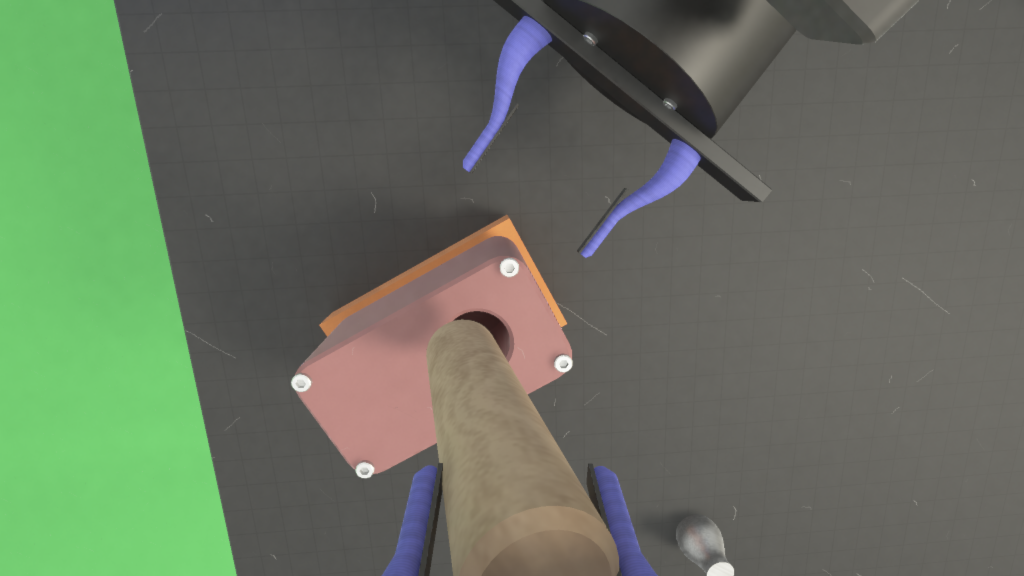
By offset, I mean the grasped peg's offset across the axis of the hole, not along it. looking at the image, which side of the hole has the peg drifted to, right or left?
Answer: left

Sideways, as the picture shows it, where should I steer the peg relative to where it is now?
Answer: Further right

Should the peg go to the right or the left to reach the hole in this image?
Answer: The right

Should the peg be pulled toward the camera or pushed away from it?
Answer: pushed

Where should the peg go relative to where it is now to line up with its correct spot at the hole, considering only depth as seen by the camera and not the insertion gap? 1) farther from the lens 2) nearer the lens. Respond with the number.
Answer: 1

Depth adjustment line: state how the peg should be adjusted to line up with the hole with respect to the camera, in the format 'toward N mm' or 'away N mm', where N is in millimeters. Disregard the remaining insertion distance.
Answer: away 3.8 mm

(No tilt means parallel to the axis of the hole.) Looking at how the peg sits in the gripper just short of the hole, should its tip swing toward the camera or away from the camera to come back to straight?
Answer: Its tip should swing 3° toward the camera.

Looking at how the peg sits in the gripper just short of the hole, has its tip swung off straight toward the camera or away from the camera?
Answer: Its tip has swung 3° away from the camera.

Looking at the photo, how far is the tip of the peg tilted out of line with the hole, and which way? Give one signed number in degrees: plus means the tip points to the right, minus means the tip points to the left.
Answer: -8°

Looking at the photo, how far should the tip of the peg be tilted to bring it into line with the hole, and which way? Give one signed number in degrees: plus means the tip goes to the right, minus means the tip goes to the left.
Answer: 8°

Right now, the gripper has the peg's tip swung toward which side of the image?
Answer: Left
